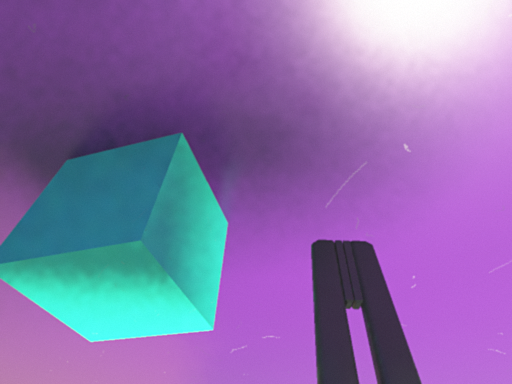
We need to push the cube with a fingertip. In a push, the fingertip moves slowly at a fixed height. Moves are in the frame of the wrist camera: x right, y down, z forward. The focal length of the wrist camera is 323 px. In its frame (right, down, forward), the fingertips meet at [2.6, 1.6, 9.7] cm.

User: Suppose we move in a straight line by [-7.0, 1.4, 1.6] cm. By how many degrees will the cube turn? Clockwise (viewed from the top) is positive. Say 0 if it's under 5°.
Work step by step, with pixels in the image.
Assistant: The push goes from [340, 243] to [128, 275].
In the image, it goes mostly left.
The center of mass is at [135, 239]. Projected to the push's height, it's at [121, 274].
The push's line passes through the center of mass.
Pushing left, through the center of mass, slides it with almost no turn.
Answer: 0
